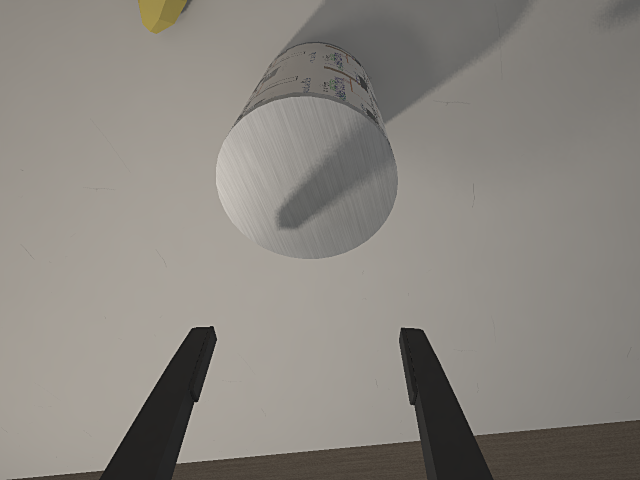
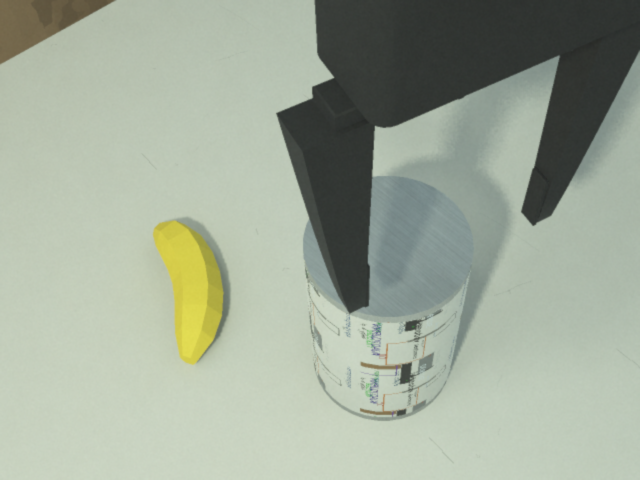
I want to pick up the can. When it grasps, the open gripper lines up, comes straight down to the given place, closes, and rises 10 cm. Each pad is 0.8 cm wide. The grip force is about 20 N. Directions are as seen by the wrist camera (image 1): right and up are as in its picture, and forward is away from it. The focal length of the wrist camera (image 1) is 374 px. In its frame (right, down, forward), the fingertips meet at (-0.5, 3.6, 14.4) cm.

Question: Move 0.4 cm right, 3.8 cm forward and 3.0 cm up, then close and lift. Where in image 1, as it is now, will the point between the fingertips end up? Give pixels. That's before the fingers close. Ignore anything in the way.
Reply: (317, 251)

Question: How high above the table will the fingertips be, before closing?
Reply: 10.3 cm

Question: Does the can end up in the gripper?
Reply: No.
